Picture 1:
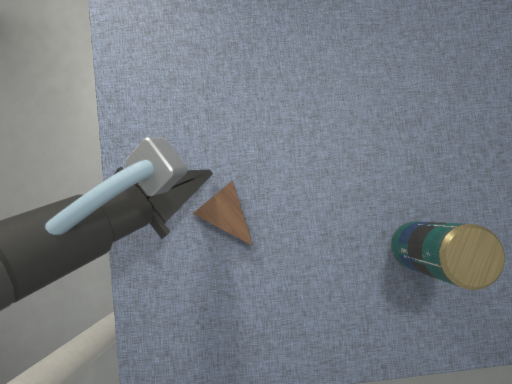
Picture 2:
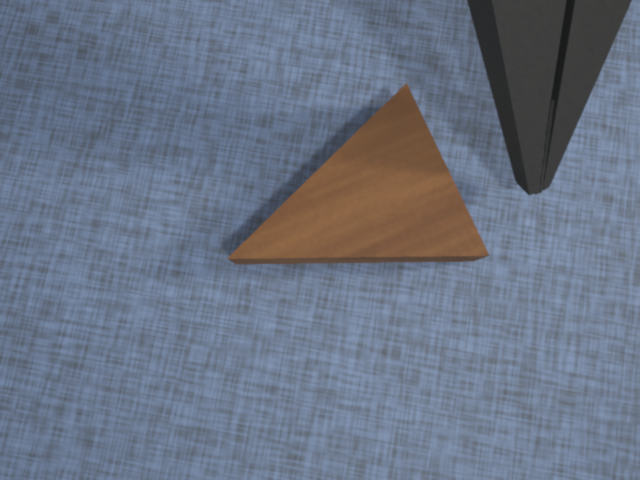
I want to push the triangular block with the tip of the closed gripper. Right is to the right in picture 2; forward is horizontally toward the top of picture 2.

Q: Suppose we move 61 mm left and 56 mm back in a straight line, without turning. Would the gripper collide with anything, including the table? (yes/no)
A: yes
